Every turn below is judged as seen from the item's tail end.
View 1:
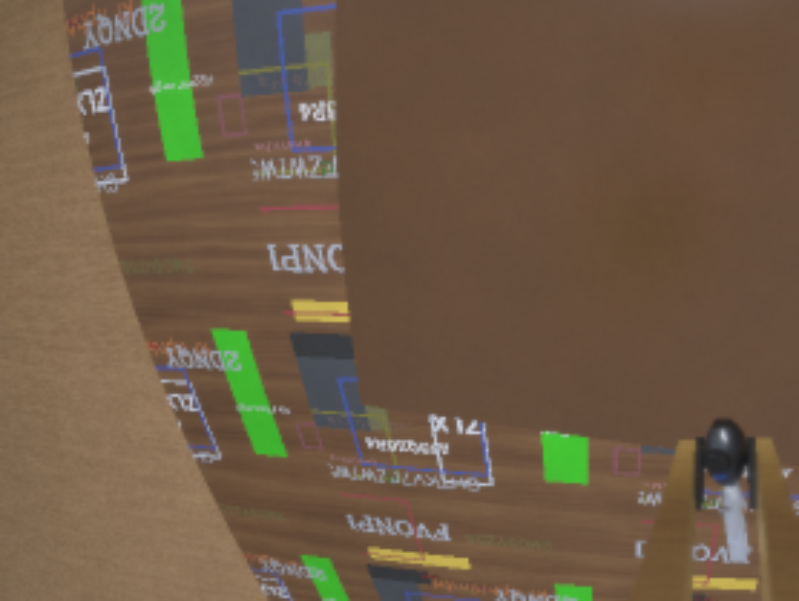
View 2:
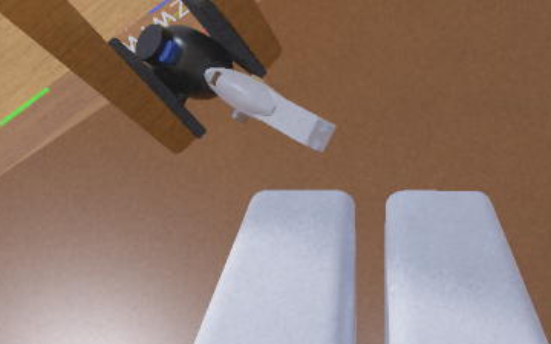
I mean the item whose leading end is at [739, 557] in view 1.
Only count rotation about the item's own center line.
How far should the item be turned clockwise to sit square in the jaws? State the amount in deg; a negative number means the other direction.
-18
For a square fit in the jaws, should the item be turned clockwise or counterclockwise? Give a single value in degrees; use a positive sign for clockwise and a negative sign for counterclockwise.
-18
